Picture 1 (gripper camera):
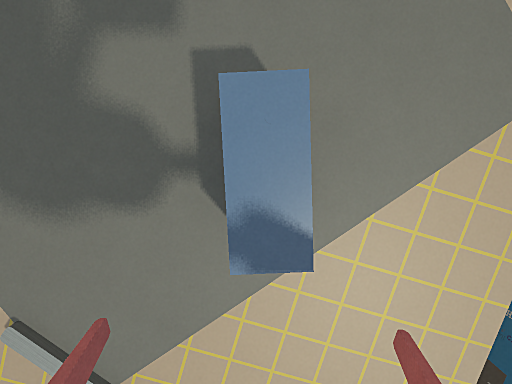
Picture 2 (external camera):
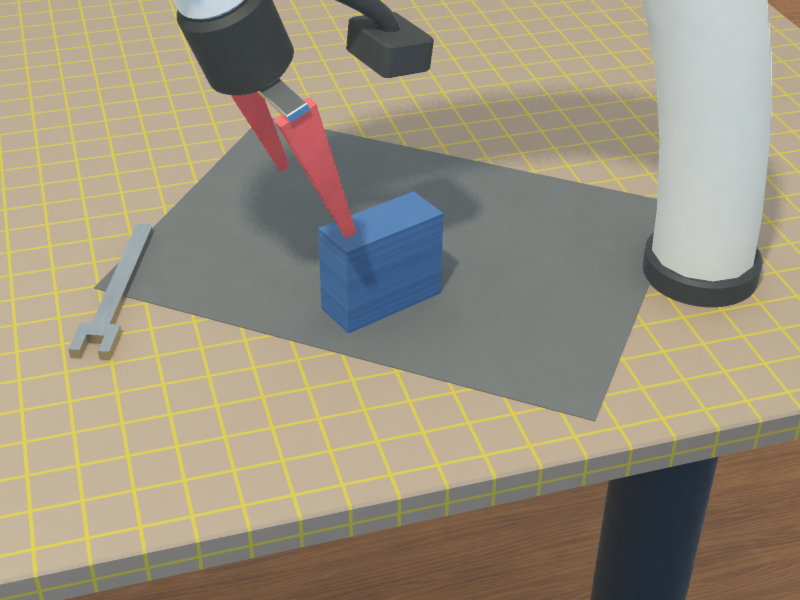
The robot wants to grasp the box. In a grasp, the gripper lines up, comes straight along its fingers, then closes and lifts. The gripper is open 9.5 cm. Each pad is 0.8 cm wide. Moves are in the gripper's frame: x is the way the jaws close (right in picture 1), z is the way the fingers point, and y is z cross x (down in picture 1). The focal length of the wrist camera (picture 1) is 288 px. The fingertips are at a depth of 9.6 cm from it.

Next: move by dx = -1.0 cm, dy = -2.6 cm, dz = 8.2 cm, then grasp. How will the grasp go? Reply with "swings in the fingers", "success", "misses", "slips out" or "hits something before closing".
success
